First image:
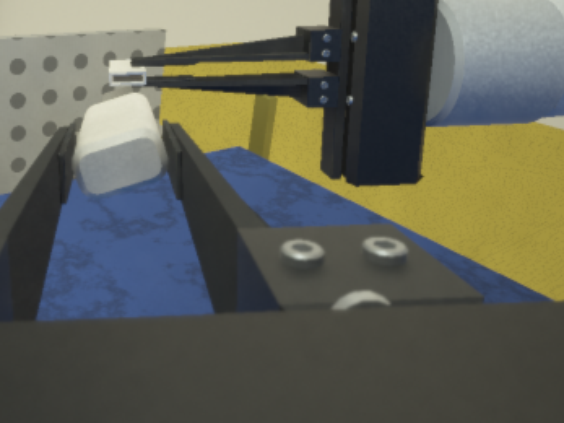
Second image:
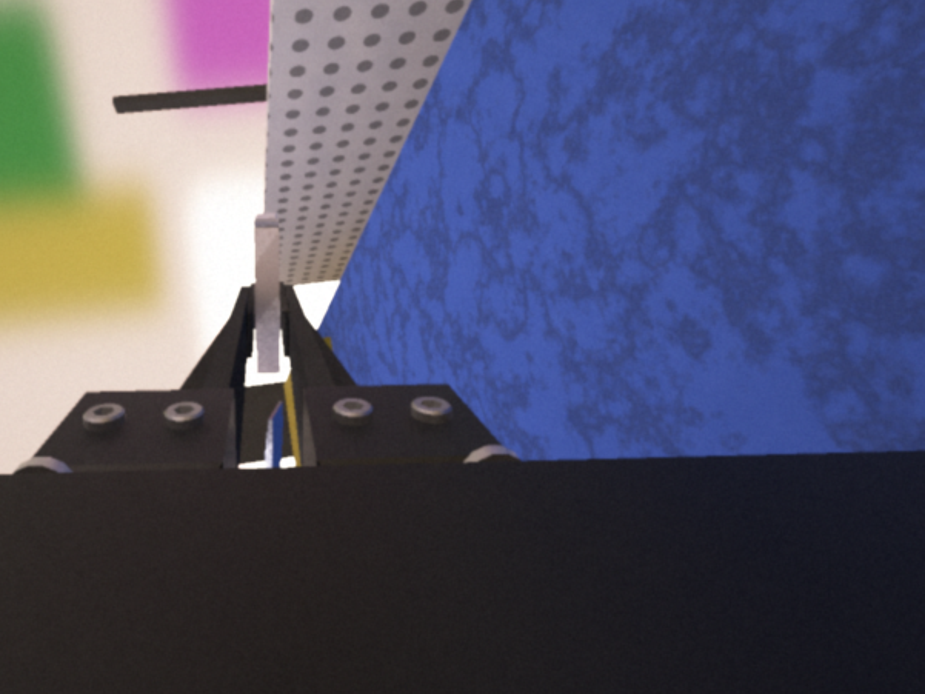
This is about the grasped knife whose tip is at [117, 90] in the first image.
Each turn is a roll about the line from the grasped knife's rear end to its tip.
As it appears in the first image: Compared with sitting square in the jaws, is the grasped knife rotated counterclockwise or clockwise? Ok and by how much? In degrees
Counterclockwise, 16 degrees

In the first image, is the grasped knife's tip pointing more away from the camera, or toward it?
Away
